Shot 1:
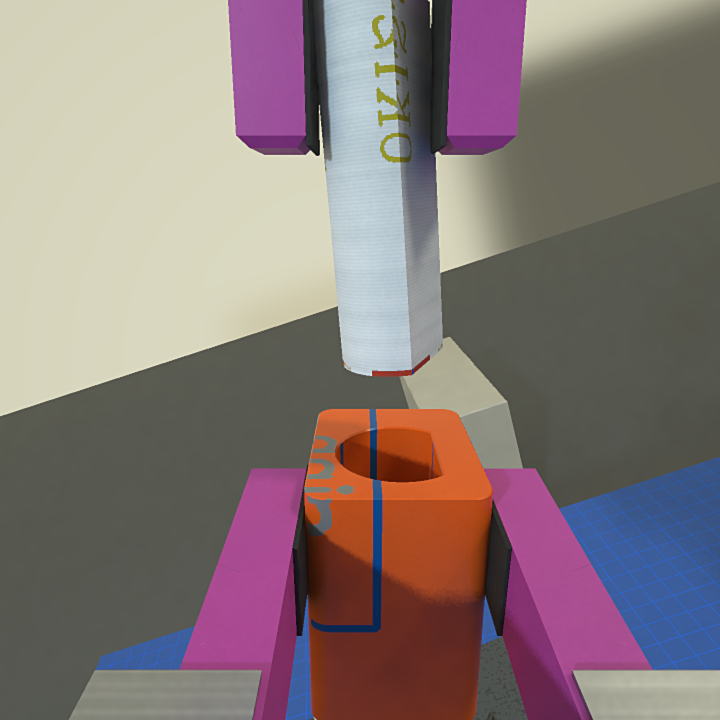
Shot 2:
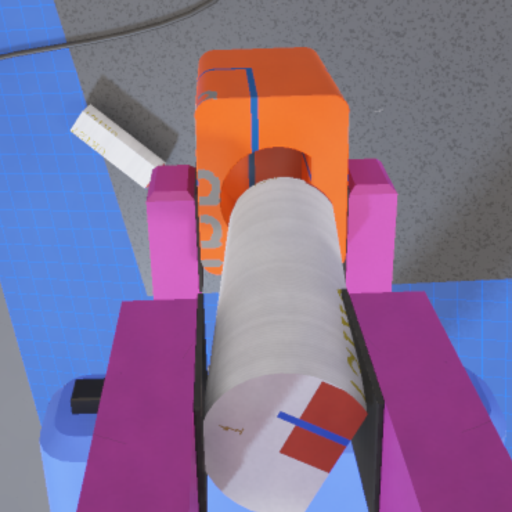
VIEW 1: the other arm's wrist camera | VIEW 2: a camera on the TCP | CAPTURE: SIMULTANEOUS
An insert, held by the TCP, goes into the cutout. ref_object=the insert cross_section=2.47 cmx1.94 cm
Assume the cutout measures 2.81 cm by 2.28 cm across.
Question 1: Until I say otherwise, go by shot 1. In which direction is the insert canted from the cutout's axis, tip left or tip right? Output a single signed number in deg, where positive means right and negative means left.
5

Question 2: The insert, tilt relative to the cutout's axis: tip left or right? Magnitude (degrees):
right, 5 degrees

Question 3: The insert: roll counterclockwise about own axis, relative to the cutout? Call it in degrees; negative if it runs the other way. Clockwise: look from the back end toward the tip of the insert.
-26

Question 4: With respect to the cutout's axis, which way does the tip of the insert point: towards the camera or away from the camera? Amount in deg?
0 degrees

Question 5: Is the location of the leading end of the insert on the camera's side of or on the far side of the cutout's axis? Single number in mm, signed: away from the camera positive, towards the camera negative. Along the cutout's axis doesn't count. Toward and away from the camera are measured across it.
2.2

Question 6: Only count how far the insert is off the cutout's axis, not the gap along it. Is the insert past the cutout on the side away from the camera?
Yes
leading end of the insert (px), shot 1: (398, 359)
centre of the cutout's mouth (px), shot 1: (397, 451)
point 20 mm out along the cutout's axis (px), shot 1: (399, 367)
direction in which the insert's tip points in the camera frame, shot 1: [0.08, 0.96, 0.28]
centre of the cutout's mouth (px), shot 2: (276, 199)
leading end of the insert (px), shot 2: (283, 228)
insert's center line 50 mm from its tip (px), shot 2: (286, 360)
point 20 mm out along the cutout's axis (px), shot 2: (283, 234)
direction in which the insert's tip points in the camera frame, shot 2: [0.07, -0.34, 0.94]
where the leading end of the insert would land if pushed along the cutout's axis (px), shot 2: (276, 191)
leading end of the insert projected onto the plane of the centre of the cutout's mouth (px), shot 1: (396, 447)

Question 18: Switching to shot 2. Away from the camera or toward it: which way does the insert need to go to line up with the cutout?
away

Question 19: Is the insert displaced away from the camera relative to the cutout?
No
